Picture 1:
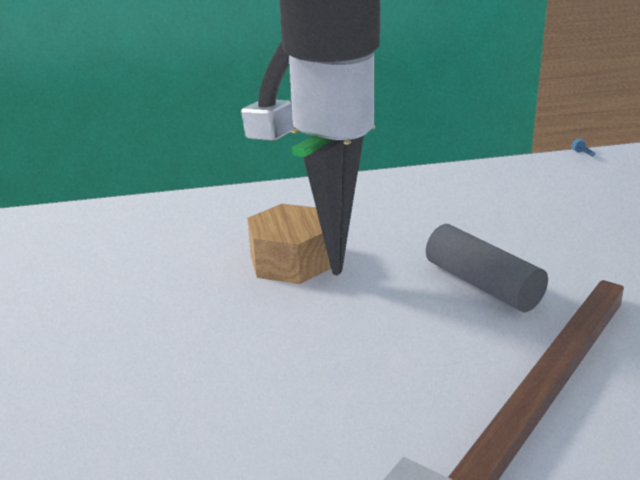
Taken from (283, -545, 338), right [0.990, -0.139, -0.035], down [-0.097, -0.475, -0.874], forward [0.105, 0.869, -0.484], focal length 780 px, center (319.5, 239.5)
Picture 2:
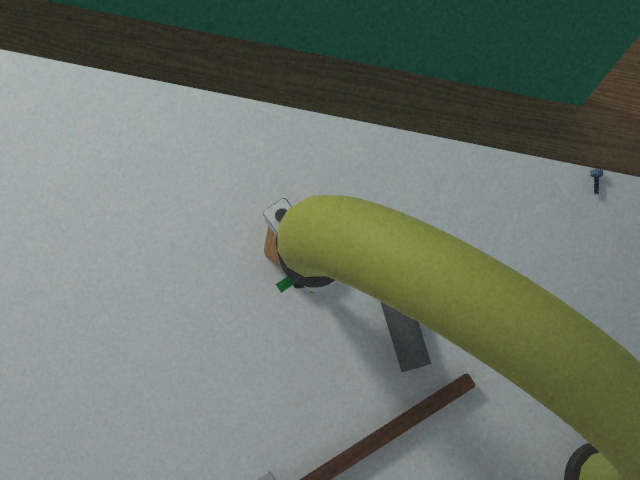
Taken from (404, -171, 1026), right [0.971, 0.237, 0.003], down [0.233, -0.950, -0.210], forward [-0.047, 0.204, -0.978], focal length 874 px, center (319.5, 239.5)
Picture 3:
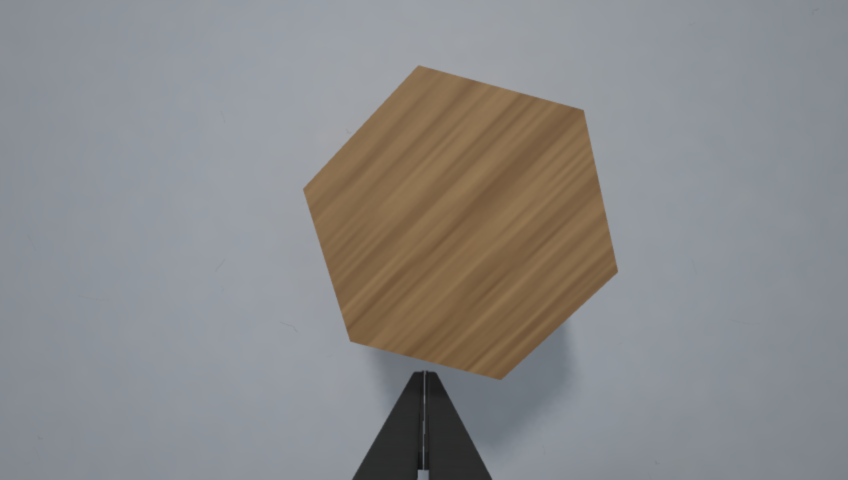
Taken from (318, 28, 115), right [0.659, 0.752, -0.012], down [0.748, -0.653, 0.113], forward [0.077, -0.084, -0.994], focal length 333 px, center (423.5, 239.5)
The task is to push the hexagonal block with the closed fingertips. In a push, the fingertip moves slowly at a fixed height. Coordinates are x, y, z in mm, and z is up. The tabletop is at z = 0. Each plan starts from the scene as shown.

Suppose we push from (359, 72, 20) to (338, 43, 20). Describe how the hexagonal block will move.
It slides along with almost no turn.

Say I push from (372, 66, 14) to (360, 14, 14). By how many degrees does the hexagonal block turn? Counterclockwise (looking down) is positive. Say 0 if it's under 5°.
-13

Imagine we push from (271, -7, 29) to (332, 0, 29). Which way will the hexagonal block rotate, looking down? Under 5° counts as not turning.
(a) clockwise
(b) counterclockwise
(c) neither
b

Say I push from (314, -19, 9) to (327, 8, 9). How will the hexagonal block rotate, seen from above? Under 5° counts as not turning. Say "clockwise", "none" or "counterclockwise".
counterclockwise

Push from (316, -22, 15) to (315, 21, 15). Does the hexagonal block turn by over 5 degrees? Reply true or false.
true

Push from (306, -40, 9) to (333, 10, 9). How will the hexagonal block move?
It slides, and turns counterclockwise by about 20° (seen from above).

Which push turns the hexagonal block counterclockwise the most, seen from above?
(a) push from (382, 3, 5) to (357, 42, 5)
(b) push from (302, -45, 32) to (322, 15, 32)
(a)

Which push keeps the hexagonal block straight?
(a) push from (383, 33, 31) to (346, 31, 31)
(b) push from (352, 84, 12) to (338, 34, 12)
(a)
